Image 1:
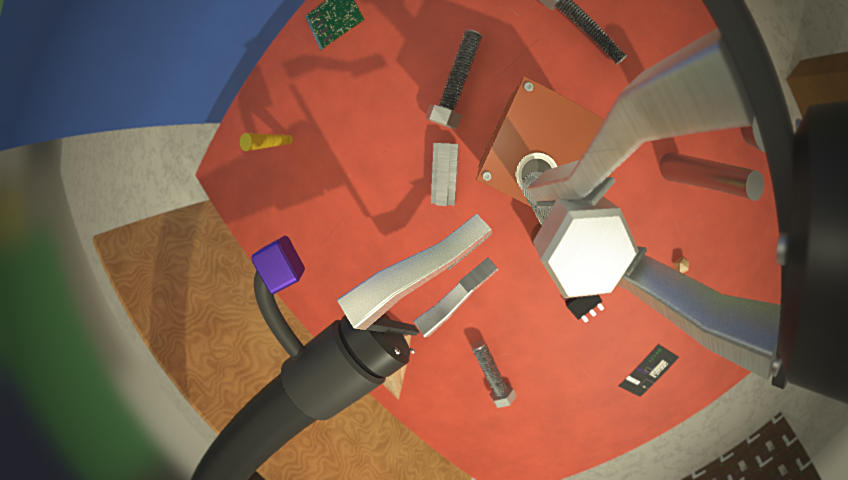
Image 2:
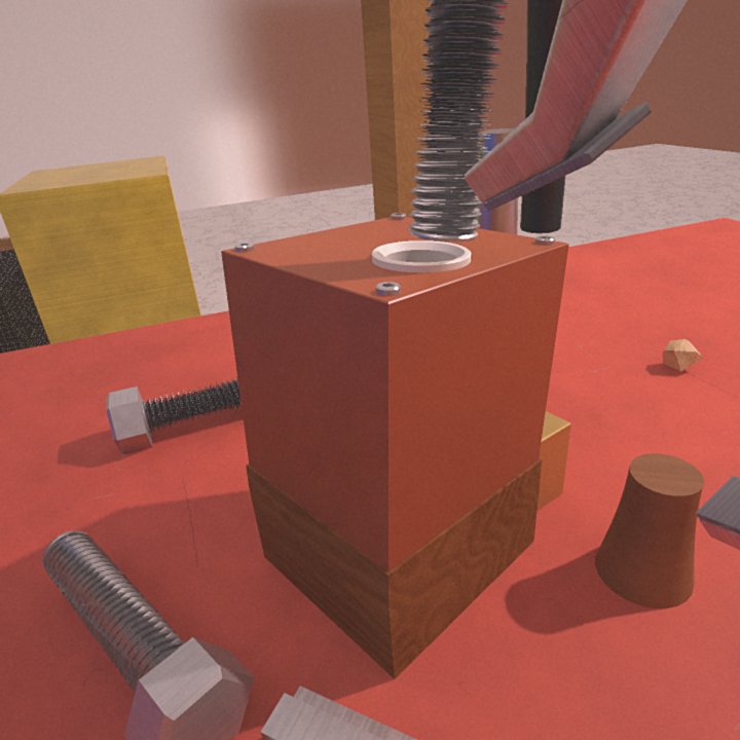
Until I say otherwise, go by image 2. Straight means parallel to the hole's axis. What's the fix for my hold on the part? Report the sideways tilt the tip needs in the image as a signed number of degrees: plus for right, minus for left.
3.4°
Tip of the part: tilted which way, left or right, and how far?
3.4° to the left
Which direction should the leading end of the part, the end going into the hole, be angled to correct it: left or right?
right
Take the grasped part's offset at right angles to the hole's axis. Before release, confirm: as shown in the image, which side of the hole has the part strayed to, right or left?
Right
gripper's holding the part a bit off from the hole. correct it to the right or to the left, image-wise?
to the left
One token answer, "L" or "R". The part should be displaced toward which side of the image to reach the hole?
L
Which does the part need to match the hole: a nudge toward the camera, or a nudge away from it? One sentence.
It needs a nudge away from the camera.
